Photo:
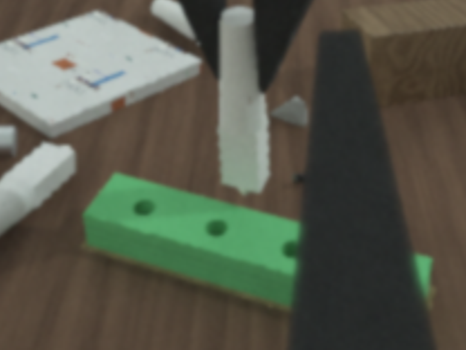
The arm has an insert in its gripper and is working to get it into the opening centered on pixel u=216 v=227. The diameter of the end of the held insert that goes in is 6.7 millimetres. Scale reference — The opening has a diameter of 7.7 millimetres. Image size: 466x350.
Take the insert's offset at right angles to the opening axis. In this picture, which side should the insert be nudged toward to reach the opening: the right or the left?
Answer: It should be nudged toward the left.

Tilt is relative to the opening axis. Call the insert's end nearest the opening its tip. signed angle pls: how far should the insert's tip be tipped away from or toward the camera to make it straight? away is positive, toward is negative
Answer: -2°

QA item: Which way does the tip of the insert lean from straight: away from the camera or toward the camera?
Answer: The tip leans 2° away from the camera.

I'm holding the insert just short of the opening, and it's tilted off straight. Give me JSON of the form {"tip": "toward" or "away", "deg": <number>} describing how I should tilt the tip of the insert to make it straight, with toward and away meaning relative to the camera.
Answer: {"tip": "toward", "deg": 2}

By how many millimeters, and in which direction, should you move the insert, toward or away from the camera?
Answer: 15.3 mm toward the camera

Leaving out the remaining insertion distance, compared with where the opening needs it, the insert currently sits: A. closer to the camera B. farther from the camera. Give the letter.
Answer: B

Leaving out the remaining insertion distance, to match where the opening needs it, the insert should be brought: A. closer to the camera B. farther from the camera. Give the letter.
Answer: A
